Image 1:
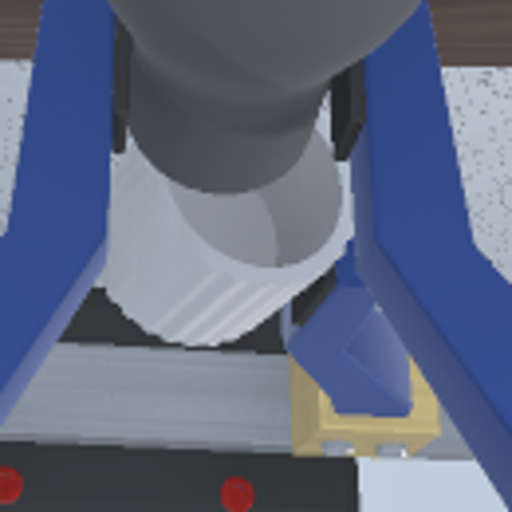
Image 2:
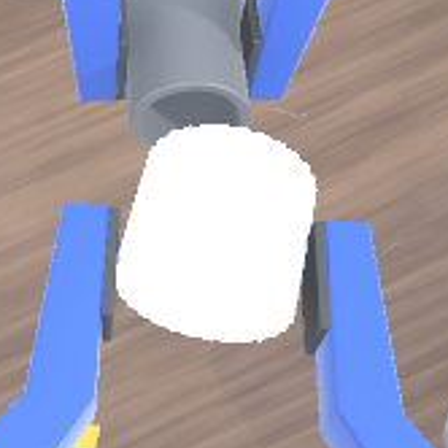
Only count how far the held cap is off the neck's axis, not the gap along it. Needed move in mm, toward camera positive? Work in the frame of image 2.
-1.0 mm

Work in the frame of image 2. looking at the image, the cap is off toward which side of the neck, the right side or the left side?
the right side

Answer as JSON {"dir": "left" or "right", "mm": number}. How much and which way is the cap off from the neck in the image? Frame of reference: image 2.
{"dir": "right", "mm": 4.9}

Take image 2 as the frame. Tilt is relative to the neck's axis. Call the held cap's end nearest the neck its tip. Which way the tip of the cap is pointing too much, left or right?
It points too much to the right.

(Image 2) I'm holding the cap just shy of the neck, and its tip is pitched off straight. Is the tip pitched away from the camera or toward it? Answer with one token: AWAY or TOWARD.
AWAY

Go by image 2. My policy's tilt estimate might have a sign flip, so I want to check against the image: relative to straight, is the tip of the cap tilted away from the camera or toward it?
The tip is tilted away from the camera.
